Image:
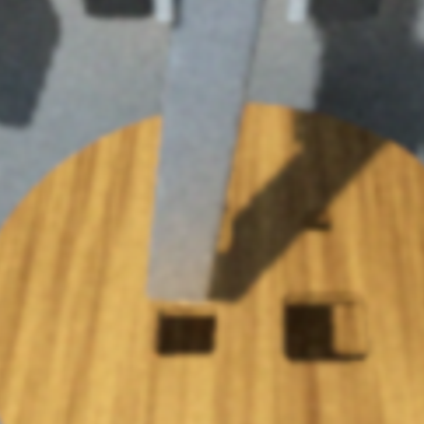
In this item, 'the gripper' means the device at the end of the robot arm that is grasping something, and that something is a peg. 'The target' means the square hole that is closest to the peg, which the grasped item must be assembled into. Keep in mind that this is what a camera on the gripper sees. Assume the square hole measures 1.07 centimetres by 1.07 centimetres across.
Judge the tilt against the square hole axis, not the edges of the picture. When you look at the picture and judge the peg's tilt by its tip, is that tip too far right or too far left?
The tip is too far left.
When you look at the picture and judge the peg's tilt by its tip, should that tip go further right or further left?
The tip should go further right.
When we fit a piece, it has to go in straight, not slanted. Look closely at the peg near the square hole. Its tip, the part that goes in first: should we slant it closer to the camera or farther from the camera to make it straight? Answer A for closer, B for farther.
A
